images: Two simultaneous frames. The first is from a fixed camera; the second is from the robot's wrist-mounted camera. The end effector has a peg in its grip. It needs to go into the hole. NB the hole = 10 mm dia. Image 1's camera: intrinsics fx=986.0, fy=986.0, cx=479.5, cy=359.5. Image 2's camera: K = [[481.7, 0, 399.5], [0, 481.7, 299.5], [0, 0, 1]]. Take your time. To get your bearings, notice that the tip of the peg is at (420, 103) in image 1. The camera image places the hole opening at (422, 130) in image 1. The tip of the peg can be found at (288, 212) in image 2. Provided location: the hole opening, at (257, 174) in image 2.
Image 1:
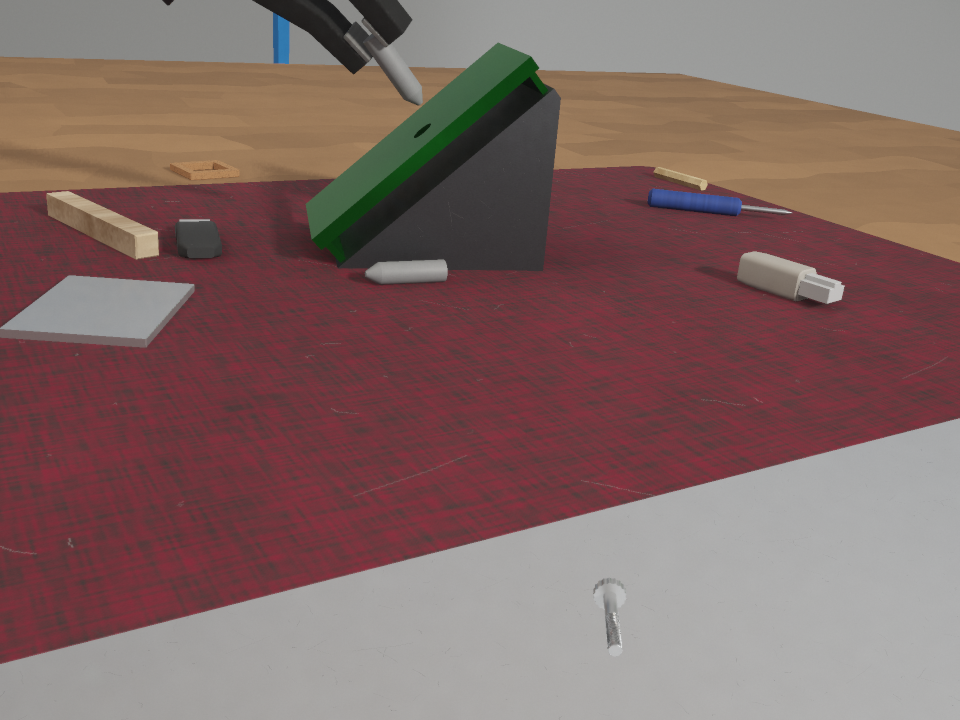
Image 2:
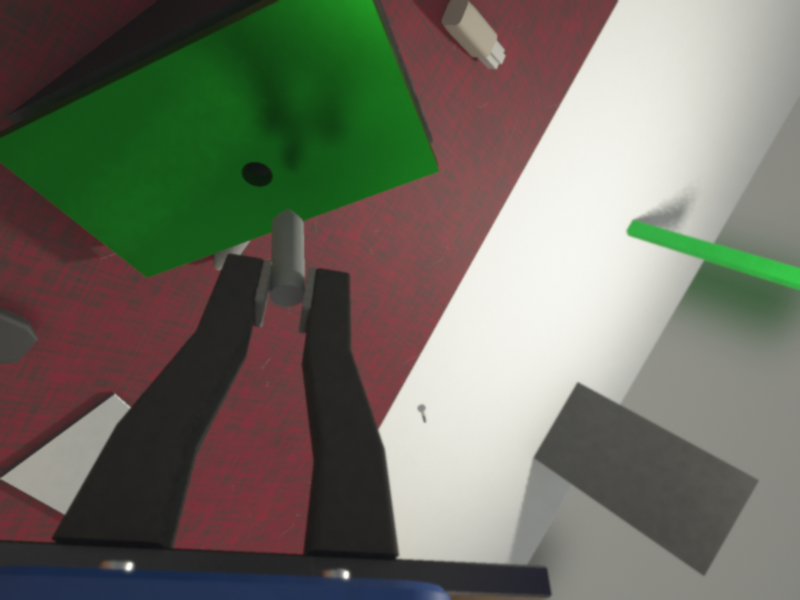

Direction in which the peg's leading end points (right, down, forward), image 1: [0.55, 0.70, 0.45]
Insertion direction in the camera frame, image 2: [-0.08, -0.78, 0.62]

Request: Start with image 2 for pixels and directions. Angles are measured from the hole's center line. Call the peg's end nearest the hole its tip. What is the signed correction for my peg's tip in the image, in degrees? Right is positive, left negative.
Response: 3°
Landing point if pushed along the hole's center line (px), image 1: (437, 124)
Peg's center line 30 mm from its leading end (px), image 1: (379, 45)
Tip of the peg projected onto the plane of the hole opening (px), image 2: (290, 189)
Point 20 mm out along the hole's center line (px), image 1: (394, 95)

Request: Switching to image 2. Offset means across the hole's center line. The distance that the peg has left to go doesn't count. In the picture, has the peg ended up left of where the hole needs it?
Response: No

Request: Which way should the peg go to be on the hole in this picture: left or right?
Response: left
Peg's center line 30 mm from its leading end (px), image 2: (287, 282)
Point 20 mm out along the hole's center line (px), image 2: (250, 215)
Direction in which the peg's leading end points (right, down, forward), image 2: [-0.14, -0.78, 0.61]

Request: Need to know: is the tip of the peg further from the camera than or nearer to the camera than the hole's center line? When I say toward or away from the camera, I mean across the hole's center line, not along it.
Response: Further

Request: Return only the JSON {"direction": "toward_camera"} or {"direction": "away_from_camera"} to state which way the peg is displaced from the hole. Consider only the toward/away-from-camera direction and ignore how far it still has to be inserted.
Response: {"direction": "away_from_camera"}
